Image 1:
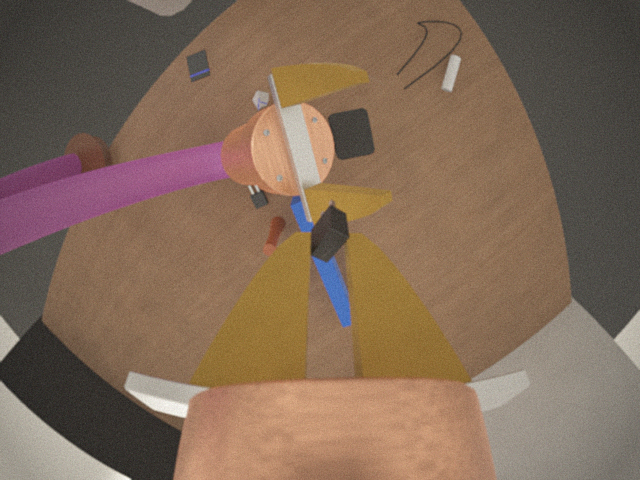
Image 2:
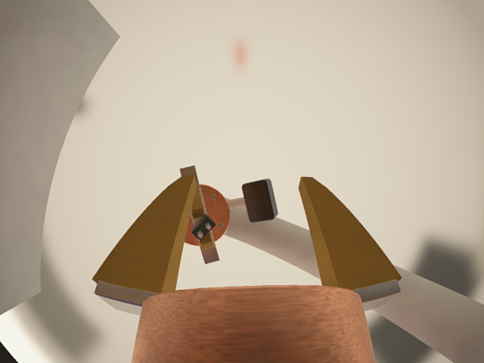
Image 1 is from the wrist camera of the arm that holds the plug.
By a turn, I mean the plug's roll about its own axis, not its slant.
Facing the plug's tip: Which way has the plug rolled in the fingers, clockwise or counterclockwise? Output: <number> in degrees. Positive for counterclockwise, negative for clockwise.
31
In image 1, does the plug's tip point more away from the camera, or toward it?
Away
